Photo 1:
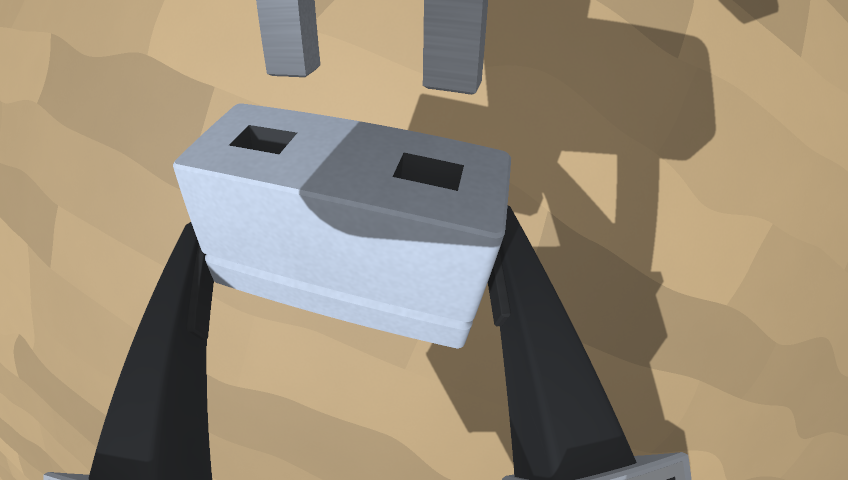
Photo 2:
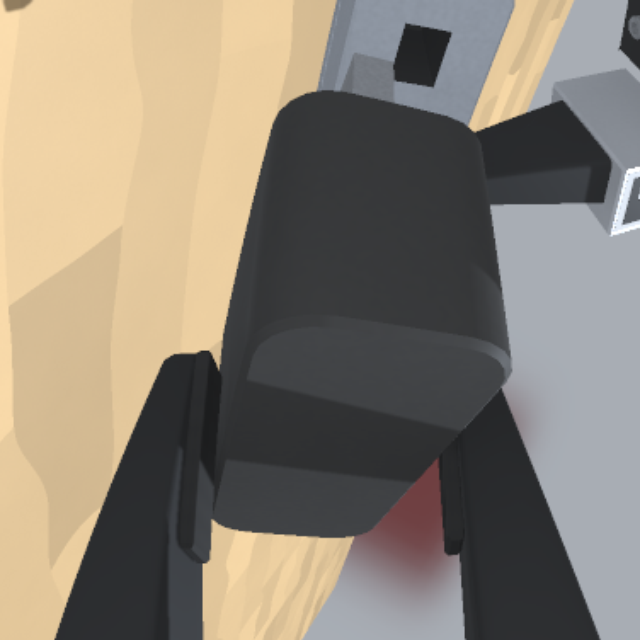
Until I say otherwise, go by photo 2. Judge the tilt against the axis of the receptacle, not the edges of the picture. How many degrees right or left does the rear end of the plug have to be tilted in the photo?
3° right.
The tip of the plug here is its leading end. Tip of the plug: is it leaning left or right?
Right.
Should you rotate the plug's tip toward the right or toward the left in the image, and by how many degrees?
Toward the left, 3°
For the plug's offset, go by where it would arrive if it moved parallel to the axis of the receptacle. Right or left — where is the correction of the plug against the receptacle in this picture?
Right
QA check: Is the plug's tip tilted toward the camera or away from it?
The tip is tilted 5° toward the camera.
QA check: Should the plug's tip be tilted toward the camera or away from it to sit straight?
The tip should be tilted 5° away from the camera.
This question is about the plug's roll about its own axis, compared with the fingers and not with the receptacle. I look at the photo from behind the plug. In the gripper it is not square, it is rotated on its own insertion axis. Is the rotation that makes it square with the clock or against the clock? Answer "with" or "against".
against
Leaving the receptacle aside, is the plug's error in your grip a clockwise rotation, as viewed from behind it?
Yes
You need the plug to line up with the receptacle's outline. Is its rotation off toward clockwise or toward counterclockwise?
It's off toward clockwise.
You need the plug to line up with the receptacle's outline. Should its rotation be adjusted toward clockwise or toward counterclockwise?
It should be adjusted toward counterclockwise.
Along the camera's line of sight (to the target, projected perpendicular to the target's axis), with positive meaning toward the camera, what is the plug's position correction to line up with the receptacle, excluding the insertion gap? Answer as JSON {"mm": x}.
{"mm": -3}
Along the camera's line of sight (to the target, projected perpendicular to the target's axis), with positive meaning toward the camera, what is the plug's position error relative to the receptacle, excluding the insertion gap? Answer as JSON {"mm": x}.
{"mm": 3}
